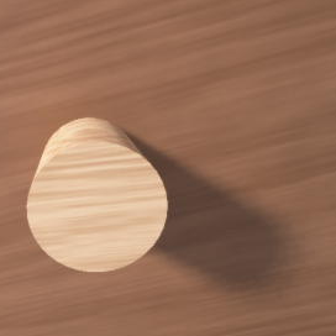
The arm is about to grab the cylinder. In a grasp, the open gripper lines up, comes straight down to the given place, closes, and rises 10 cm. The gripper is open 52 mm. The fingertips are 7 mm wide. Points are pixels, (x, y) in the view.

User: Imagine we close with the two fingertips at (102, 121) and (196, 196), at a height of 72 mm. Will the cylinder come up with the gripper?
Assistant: No
